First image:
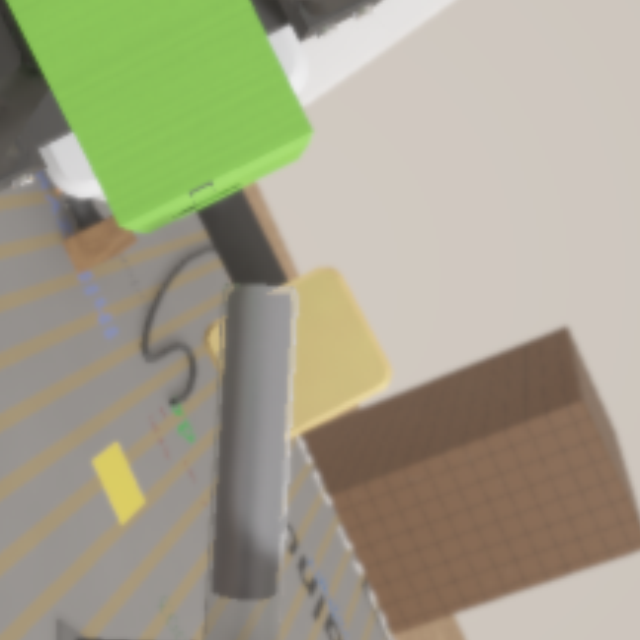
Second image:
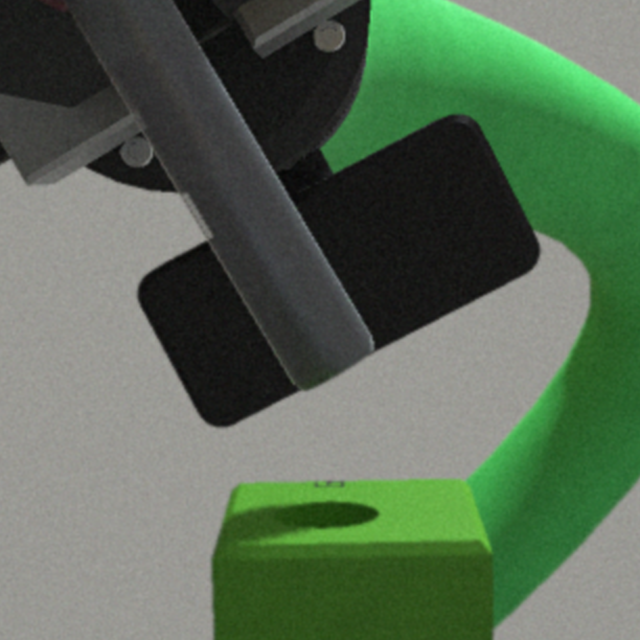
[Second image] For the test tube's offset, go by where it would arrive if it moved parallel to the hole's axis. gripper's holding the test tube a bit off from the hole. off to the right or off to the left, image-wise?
to the right

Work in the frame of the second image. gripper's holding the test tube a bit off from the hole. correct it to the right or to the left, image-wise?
to the left

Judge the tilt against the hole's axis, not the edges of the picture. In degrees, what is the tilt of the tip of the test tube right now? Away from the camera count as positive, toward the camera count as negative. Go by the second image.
-2.5°

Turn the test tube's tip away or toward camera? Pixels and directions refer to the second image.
away

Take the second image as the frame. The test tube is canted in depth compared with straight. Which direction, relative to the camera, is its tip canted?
Toward the camera

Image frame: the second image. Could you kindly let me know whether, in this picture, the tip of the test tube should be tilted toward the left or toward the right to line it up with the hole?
The tip should be tilted toward the left.

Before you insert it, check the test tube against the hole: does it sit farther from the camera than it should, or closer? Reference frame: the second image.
Farther

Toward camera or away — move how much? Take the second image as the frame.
8.2 mm toward the camera.

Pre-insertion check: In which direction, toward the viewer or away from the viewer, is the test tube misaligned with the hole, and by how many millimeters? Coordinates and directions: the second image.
Away from the viewer, 8.2 mm
